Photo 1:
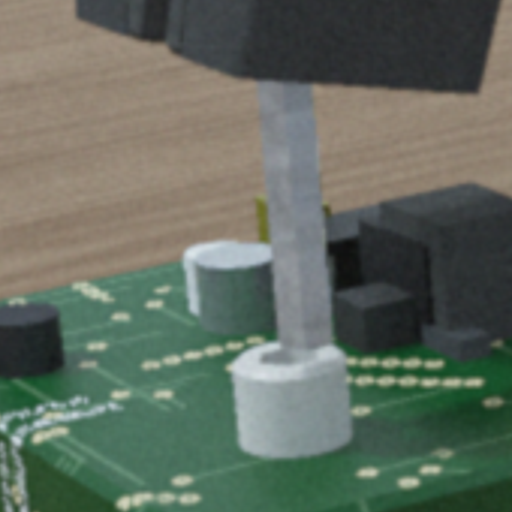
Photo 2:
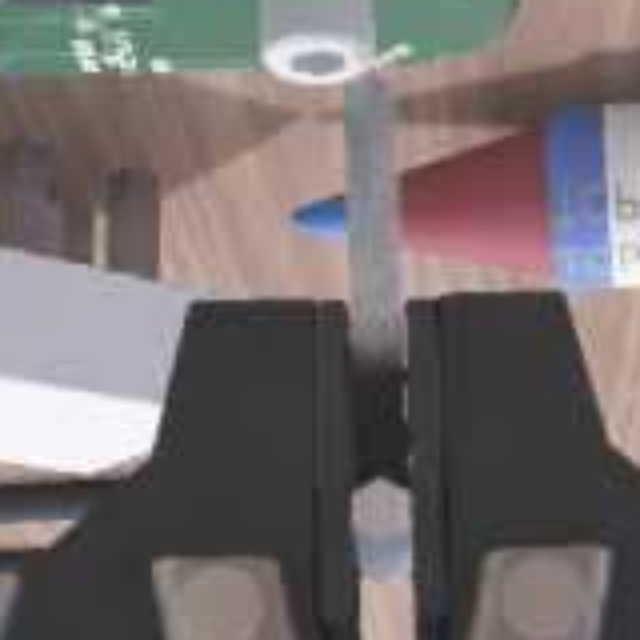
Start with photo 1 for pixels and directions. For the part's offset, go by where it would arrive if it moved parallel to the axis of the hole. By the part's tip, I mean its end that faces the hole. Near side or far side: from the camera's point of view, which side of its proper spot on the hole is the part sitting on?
Near side
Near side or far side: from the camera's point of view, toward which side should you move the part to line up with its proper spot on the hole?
Far side
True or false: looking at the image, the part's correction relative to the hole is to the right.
False
